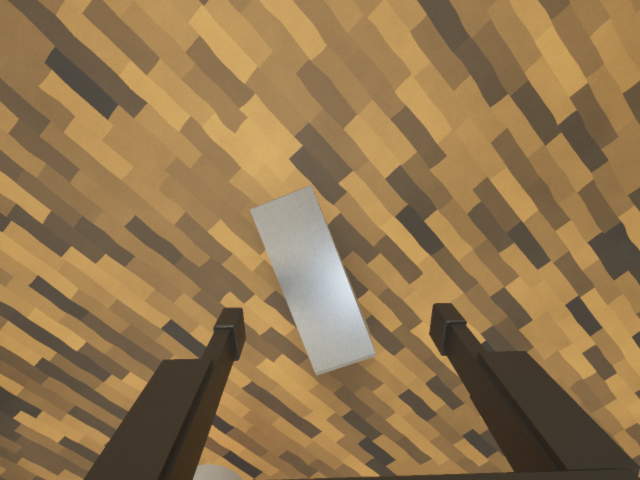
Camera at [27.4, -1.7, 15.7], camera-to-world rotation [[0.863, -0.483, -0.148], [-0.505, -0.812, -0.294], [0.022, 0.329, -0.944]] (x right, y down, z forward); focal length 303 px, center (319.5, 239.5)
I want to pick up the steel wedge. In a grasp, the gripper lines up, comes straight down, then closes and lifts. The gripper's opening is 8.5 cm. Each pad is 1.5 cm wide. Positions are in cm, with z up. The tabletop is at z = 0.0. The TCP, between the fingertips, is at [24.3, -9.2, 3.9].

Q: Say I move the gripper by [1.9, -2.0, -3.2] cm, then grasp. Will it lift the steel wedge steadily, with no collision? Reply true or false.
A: false

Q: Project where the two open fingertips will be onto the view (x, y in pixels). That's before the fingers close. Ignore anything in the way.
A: [305, 300] and [454, 296]

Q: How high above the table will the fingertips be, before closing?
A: 0.7 cm

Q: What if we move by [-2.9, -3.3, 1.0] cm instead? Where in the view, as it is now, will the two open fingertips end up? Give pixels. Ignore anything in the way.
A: [229, 415] and [409, 410]

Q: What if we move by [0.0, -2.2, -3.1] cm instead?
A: [279, 320] and [426, 317]

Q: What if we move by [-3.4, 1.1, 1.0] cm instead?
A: [160, 352] and [356, 347]

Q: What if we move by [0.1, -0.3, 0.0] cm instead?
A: [251, 327] and [436, 323]

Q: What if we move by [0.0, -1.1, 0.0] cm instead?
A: [258, 340] and [439, 336]

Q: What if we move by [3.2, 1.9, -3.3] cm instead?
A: [287, 232] and [449, 229]
